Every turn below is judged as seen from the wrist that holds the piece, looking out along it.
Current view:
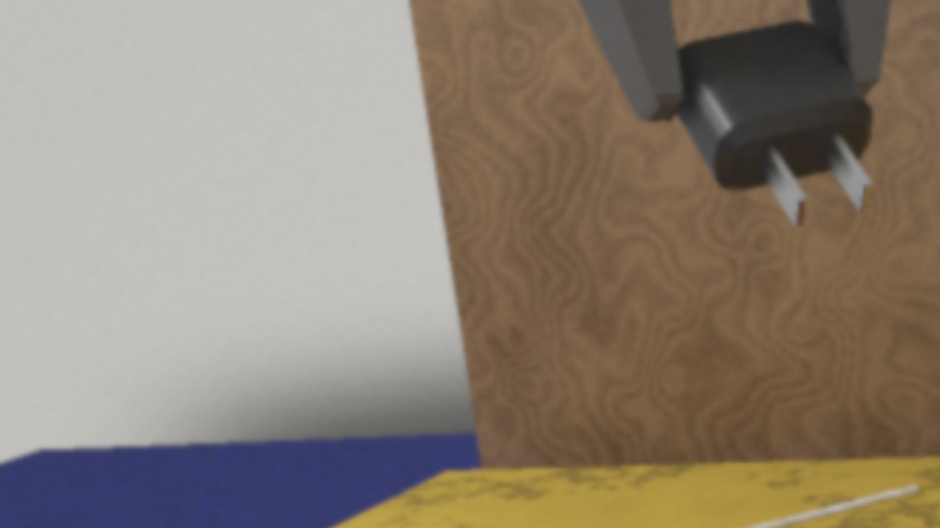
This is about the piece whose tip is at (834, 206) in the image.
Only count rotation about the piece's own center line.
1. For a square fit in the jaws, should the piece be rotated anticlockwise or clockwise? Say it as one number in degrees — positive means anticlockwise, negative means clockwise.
6
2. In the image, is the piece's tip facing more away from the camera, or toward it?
Toward
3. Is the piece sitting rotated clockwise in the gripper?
Yes
